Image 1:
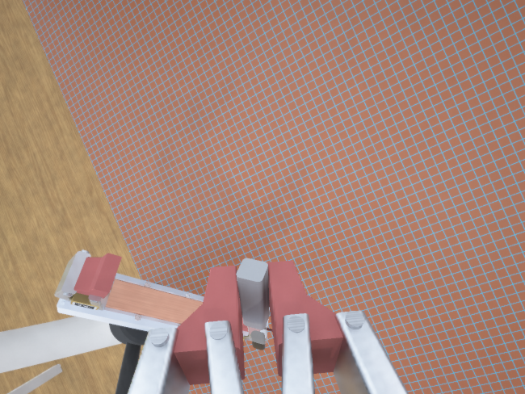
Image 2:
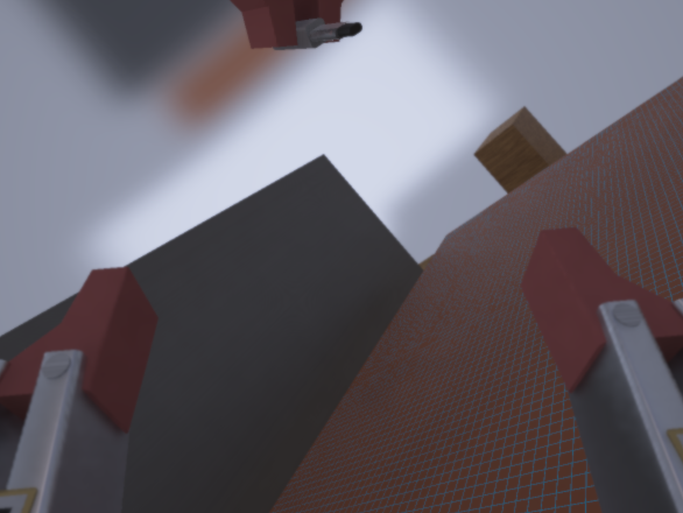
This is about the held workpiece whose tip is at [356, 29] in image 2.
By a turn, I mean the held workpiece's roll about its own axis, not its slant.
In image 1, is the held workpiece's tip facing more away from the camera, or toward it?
Away
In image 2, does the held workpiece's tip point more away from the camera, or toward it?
Toward
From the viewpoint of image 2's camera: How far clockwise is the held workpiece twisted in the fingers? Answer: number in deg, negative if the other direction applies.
-23
